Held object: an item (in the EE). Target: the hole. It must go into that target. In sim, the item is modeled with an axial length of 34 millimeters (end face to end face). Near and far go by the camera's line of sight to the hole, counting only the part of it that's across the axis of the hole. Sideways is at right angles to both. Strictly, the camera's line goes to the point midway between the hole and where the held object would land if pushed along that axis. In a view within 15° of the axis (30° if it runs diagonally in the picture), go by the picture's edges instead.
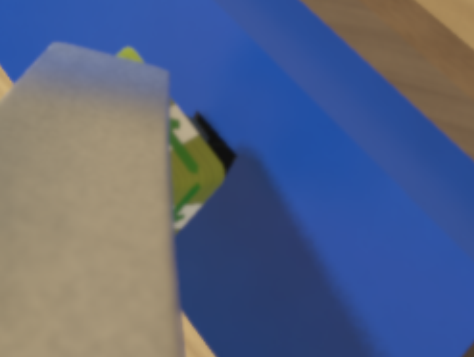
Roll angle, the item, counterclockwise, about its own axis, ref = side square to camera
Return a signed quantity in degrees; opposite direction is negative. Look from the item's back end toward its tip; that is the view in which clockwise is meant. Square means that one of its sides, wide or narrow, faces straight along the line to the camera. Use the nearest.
23
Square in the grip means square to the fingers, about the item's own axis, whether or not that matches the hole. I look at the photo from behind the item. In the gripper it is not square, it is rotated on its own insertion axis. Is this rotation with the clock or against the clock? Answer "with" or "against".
with
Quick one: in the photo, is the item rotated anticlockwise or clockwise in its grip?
It's rotated clockwise in its grip.
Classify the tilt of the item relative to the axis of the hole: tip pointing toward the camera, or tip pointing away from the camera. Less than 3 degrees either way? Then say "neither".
away
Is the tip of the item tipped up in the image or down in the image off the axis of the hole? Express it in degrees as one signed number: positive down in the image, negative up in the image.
0
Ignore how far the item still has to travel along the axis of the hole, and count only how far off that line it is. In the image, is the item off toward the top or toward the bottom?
Top
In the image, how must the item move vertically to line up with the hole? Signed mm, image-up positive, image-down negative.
-2.1 mm
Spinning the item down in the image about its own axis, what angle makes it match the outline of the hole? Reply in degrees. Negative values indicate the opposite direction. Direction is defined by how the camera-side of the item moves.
-7
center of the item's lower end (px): (197, 133)
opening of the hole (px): (208, 148)
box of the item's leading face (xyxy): [186, 119, 208, 146]
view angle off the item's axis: 39 degrees
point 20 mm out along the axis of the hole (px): (68, 207)
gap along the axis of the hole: 1.0 mm
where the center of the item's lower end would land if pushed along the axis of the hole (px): (203, 130)
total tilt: 8 degrees
